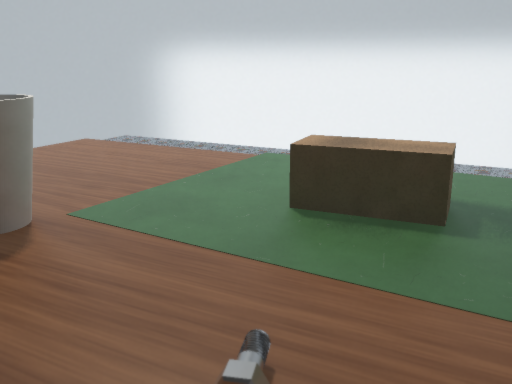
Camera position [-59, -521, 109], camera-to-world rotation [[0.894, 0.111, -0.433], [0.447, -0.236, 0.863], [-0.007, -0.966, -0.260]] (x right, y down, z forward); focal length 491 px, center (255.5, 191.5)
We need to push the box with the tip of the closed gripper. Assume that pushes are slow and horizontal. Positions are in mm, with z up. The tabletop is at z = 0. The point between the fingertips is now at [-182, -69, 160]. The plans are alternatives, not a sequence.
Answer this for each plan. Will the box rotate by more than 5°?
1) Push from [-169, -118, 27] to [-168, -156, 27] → Yes
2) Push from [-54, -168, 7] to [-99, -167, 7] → No
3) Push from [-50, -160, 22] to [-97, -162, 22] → No
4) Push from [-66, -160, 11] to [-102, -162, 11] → No
